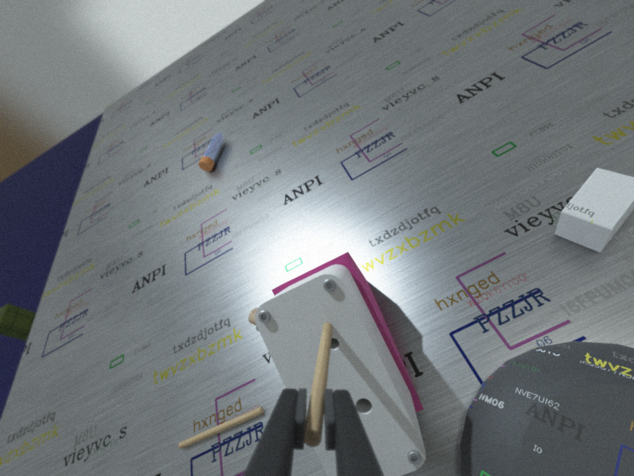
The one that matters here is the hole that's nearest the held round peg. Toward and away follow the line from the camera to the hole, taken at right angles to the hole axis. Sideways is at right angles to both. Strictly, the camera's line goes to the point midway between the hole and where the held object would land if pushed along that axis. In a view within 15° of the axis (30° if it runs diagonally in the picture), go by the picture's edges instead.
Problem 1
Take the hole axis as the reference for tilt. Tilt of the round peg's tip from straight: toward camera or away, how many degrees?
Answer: Toward, 3°
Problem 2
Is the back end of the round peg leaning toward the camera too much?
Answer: No
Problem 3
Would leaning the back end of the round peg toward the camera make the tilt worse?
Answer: No
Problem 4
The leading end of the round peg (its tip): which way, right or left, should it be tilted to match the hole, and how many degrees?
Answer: Right, 6°
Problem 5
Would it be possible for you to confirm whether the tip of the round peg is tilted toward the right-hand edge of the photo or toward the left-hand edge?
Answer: It is tilted toward the left-hand edge.
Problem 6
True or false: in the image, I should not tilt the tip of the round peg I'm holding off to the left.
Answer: True
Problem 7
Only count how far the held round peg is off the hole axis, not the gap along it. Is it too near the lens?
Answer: Yes
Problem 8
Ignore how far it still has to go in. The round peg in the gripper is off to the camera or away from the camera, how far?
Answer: To the camera, 5.9 mm.
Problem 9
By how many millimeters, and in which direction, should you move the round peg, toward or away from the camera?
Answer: 5.9 mm away from the camera
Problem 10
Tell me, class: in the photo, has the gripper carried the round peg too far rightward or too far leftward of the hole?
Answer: It has carried it too far leftward.
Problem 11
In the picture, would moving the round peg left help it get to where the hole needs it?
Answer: No
